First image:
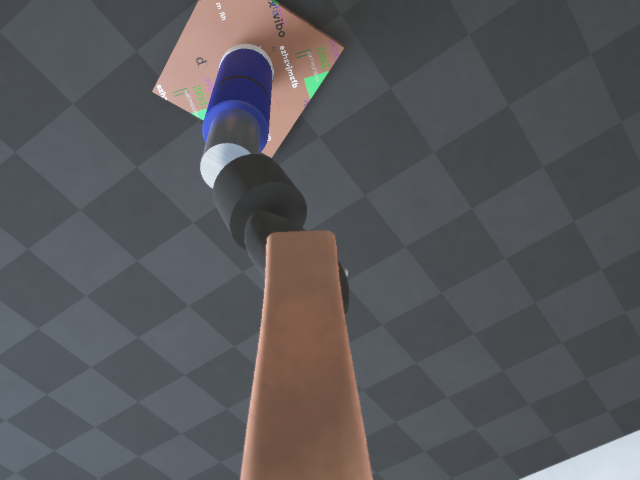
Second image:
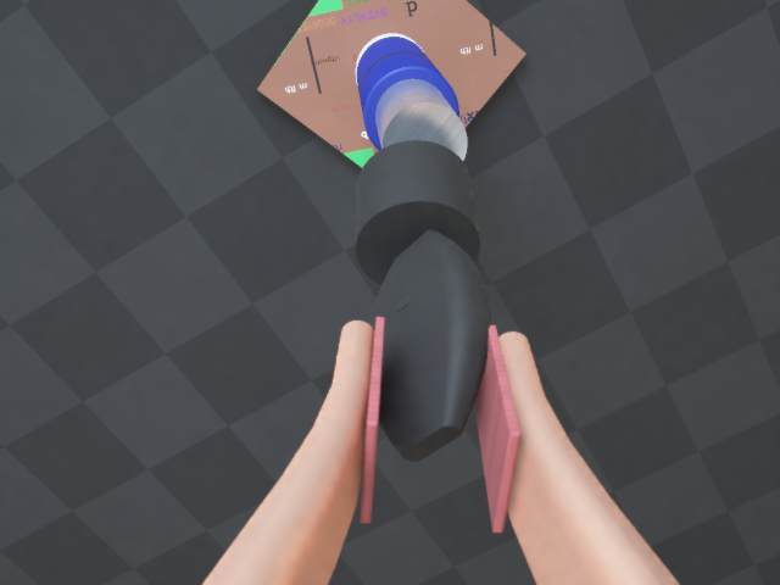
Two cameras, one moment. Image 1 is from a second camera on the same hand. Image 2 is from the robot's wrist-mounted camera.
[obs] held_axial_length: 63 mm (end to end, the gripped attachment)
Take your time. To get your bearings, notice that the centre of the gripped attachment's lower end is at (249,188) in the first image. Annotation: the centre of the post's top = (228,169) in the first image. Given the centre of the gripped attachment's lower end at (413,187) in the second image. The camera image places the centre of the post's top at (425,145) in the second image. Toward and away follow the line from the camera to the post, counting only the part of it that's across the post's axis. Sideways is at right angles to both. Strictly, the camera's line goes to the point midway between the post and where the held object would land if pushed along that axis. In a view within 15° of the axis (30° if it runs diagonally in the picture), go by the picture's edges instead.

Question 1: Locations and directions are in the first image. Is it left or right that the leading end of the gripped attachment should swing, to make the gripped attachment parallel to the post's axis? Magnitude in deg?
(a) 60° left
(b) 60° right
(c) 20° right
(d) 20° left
c
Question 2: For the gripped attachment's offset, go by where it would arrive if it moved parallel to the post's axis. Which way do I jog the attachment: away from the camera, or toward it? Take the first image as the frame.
toward
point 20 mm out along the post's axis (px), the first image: (223,199)
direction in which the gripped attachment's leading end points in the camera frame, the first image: [-0.38, -0.53, 0.76]
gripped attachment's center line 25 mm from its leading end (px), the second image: (419,269)
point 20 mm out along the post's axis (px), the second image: (436,171)
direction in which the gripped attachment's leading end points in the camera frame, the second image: [-0.01, -0.72, 0.69]
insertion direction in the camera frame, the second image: [-0.06, -0.44, 0.90]
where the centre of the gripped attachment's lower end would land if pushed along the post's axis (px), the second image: (409,175)
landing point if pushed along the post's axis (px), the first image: (250,175)
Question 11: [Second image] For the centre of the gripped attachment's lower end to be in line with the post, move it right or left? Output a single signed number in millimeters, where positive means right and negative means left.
5.5
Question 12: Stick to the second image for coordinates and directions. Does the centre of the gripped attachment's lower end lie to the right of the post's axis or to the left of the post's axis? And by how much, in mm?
5.5 mm left
